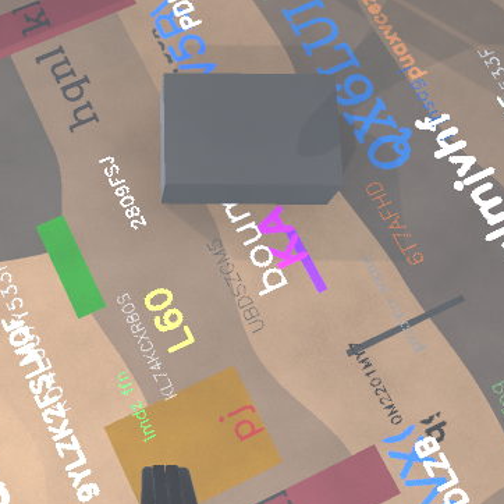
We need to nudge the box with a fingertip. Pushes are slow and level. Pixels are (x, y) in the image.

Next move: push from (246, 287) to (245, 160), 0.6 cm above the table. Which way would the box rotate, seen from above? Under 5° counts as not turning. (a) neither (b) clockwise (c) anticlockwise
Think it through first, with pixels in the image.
In the image, it goes mostly up.
The center of mass is at (246, 139). Projected to the push's height, it's at (244, 145).
The push's line passes through the center of mass.
Pushing up, through the center of mass, slides it with almost no turn.
Answer: a
